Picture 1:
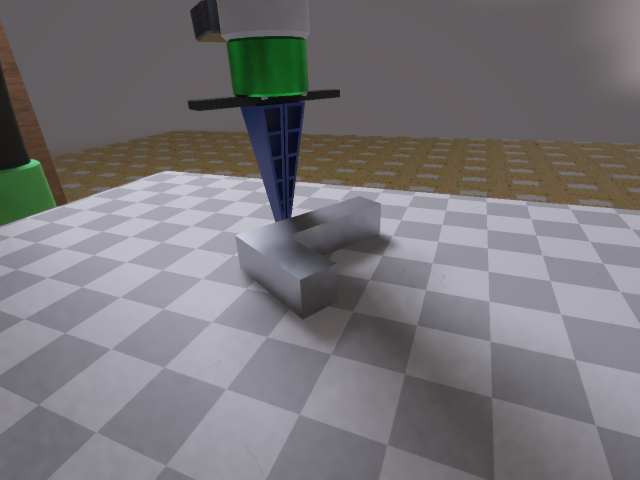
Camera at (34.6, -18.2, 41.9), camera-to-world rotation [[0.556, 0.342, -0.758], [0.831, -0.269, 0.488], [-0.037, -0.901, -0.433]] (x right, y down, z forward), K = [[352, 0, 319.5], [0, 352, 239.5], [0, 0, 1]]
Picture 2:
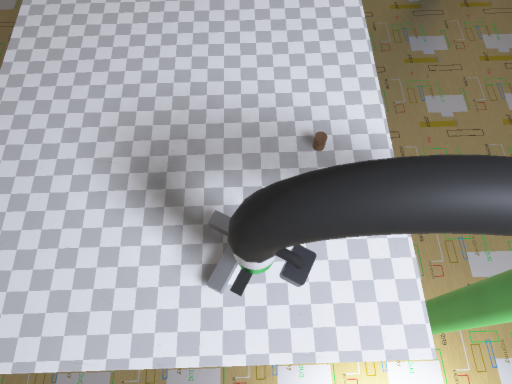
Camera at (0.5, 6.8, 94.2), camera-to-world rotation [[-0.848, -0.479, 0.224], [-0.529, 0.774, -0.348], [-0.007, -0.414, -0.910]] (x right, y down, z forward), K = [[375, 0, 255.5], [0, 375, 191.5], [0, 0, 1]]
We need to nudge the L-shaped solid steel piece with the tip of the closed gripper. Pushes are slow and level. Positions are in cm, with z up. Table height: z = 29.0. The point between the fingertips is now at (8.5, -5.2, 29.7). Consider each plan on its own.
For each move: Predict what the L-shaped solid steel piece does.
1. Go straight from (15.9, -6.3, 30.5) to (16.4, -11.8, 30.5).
It slides, and turns clockwise by about 10° (seen from above).
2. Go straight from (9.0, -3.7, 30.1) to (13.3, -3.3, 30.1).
It slides, and turns clockwise by about 15° (seen from above).
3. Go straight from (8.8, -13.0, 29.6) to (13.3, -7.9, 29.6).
It slides, and turns counterclockwise by about 10° (seen from above).
